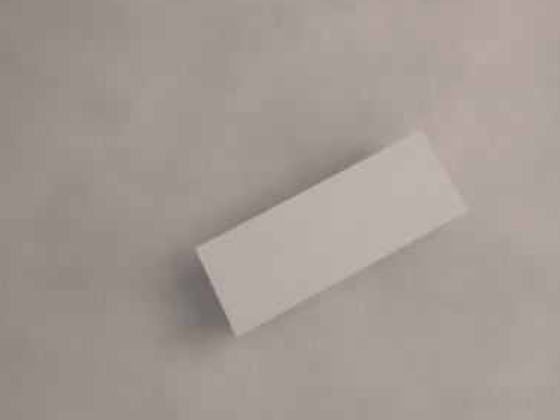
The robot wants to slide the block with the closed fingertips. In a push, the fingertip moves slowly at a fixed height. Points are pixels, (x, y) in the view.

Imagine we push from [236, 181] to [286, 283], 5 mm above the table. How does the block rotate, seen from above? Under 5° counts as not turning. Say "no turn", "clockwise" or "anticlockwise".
anticlockwise
